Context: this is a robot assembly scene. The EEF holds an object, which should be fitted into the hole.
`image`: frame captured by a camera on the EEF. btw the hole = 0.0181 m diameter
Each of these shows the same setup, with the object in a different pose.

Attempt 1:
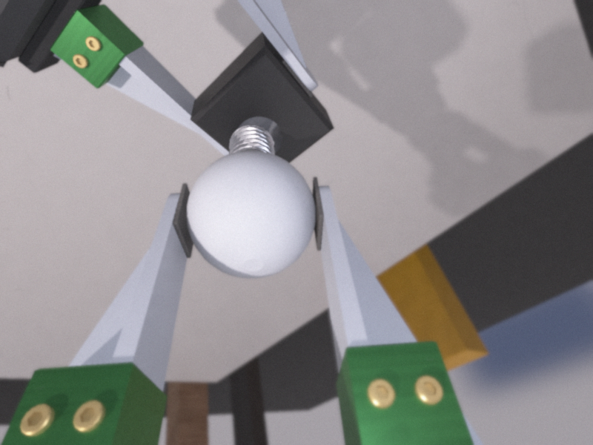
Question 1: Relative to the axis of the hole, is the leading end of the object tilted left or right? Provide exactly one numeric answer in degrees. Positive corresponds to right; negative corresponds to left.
2
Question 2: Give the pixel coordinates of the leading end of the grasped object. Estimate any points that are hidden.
x=252, y=143

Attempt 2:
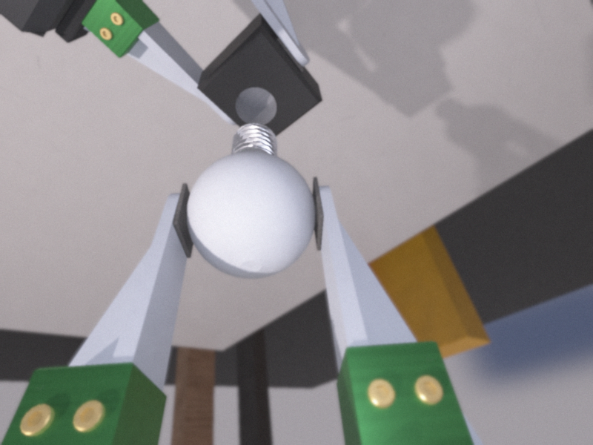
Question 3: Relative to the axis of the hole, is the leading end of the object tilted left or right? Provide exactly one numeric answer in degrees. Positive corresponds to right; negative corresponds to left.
0
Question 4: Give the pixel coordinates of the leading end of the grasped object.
x=255, y=141

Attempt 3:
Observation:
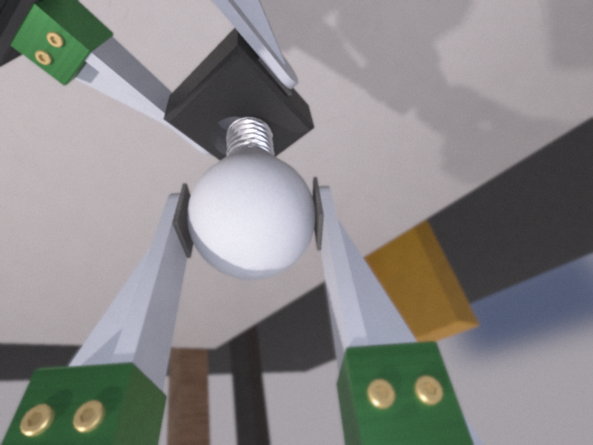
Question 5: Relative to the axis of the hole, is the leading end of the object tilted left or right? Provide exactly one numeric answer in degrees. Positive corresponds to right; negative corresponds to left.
0
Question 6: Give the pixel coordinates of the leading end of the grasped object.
x=249, y=134

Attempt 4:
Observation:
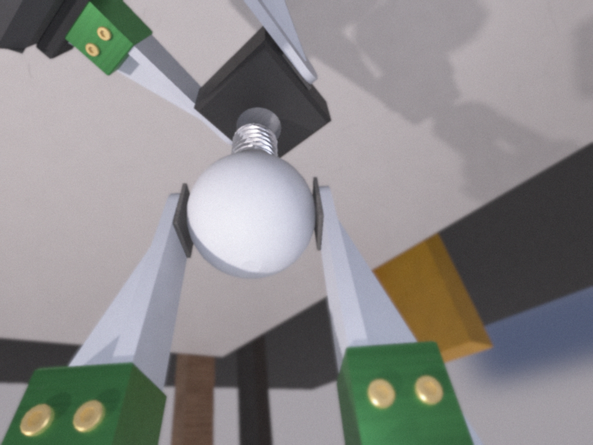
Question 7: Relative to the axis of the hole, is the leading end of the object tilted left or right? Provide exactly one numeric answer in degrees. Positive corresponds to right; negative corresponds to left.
0
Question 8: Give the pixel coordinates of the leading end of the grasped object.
x=255, y=141

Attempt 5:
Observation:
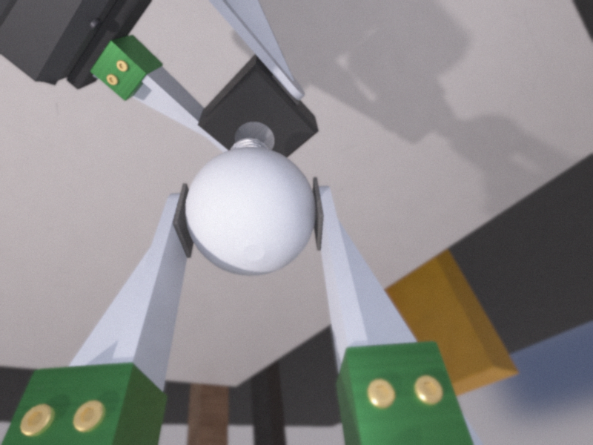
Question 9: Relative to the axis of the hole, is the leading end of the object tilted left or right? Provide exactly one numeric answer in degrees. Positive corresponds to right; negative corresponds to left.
-3
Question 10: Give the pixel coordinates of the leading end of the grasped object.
x=250, y=157

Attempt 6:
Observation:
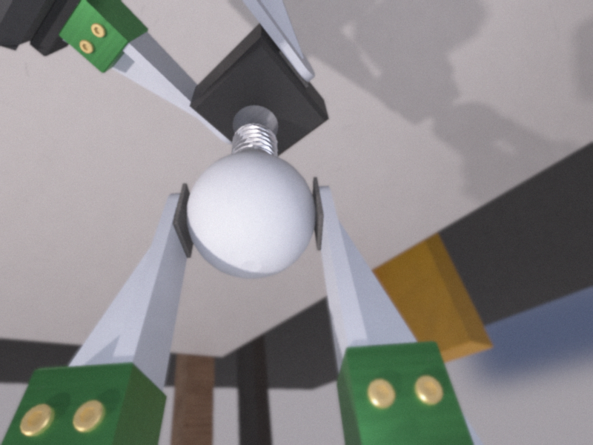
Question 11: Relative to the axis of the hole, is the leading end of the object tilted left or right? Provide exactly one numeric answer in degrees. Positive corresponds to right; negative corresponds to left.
0
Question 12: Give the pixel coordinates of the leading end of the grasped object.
x=255, y=141

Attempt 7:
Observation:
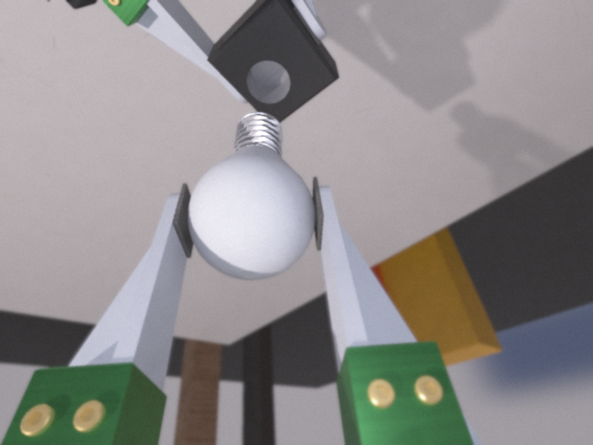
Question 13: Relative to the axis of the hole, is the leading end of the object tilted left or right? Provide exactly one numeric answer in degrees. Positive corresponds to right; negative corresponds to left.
-1
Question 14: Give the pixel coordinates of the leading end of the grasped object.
x=260, y=129

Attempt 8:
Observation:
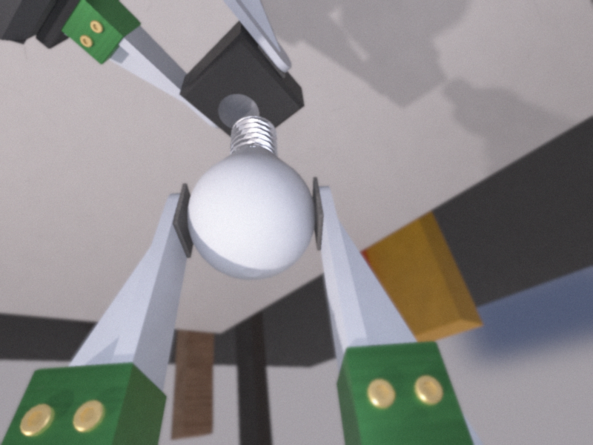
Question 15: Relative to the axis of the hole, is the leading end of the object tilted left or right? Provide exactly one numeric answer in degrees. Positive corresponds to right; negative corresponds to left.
-1
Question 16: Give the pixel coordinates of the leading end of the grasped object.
x=254, y=133
